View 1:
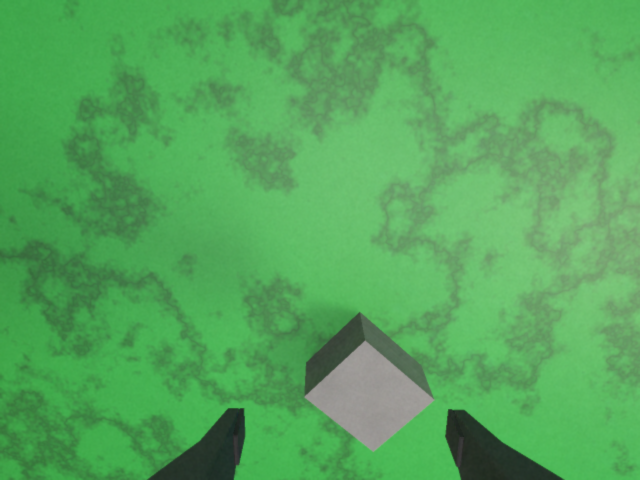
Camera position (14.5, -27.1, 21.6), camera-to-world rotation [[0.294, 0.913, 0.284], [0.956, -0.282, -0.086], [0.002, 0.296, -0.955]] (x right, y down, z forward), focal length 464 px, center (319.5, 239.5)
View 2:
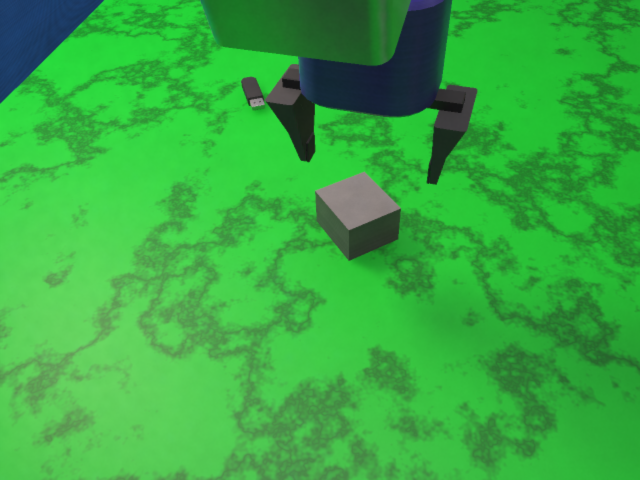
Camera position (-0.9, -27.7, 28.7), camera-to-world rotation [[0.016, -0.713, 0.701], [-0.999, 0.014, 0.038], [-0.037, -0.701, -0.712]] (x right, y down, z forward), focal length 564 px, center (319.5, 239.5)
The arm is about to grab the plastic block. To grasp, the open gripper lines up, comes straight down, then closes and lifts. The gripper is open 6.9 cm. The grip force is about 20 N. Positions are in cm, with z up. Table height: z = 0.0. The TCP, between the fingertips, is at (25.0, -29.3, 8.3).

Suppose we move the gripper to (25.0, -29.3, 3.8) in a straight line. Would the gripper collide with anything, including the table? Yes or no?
No
